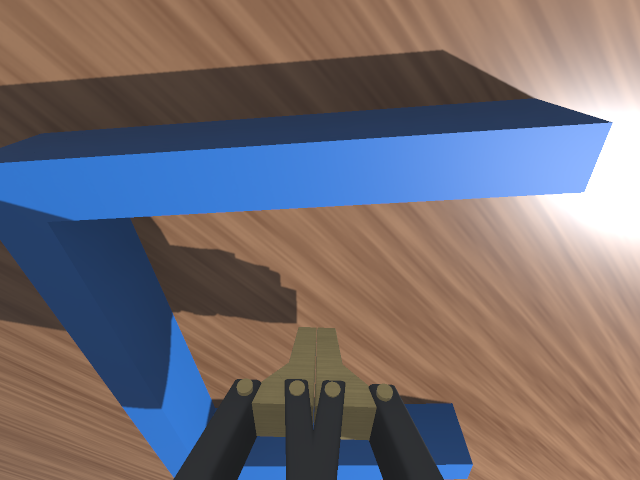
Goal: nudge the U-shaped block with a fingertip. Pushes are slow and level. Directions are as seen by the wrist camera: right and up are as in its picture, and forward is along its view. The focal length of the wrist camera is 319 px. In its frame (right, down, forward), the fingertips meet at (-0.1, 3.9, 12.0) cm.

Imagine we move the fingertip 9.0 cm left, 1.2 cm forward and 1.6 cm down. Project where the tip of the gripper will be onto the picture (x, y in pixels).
(99, 372)

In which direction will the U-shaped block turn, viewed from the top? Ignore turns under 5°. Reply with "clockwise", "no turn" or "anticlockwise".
no turn
